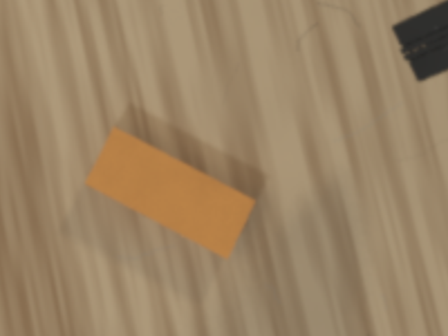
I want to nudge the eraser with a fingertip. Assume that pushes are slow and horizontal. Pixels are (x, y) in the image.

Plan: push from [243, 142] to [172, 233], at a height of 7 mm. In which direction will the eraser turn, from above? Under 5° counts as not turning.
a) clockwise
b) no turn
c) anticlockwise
a
